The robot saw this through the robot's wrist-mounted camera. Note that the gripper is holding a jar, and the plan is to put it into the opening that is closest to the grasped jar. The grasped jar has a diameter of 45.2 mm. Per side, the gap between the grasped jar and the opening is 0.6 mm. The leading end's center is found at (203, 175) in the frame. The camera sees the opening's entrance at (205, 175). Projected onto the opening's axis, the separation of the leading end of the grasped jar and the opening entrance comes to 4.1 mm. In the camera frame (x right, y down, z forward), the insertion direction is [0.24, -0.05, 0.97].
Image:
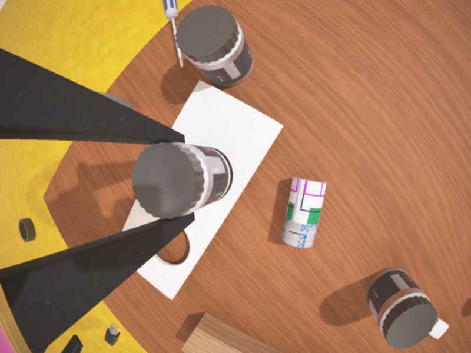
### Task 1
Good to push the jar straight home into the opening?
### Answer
Yes. It's lined up and straight, so guide it straight in.
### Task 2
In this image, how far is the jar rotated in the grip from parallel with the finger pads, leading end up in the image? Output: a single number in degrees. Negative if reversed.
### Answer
0
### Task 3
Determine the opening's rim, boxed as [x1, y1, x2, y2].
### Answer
[180, 146, 233, 203]
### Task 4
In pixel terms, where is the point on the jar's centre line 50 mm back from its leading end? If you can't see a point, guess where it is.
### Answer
(173, 179)
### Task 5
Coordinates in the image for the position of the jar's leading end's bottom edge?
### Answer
(207, 201)
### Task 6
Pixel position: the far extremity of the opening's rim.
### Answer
(180, 178)
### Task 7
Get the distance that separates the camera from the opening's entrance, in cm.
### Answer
19.2 cm
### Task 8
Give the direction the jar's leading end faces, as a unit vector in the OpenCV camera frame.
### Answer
[0.24, -0.05, 0.97]
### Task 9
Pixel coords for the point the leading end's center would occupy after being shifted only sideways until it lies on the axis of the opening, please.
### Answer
(203, 175)
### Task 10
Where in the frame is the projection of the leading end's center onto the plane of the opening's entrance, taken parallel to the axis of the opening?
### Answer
(205, 175)
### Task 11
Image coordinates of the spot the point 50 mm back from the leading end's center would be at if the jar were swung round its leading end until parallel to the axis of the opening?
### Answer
(173, 179)
